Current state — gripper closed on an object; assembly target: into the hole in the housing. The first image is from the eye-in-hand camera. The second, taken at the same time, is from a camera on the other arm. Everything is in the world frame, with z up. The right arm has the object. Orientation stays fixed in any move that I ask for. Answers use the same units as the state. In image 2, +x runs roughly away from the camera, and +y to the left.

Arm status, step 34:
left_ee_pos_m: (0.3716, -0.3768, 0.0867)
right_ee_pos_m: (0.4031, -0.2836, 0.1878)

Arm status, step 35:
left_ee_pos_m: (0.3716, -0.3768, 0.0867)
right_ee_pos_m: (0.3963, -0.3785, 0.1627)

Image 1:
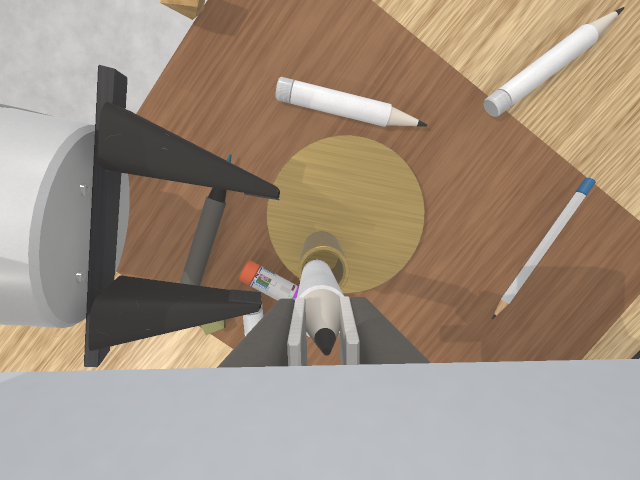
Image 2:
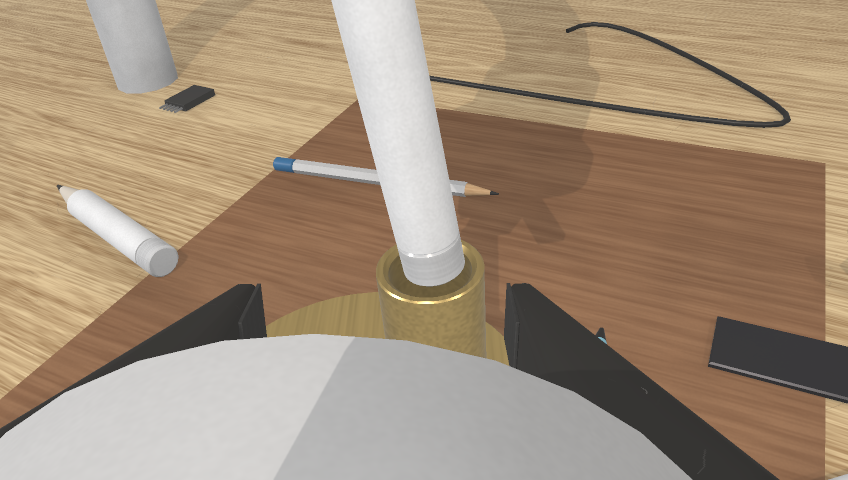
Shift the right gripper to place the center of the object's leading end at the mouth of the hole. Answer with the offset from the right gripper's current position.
(0.0034, 0.0014, -0.0019)
